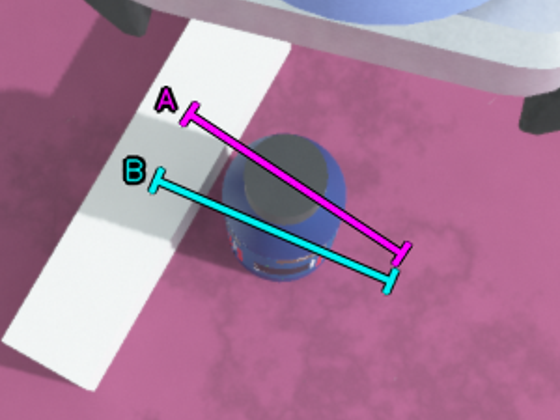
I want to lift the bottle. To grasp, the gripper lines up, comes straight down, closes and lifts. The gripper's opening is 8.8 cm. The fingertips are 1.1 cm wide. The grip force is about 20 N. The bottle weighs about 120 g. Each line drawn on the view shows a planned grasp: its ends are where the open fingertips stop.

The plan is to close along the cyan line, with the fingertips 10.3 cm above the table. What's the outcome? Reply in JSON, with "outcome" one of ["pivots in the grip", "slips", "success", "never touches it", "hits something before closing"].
{"outcome": "slips"}
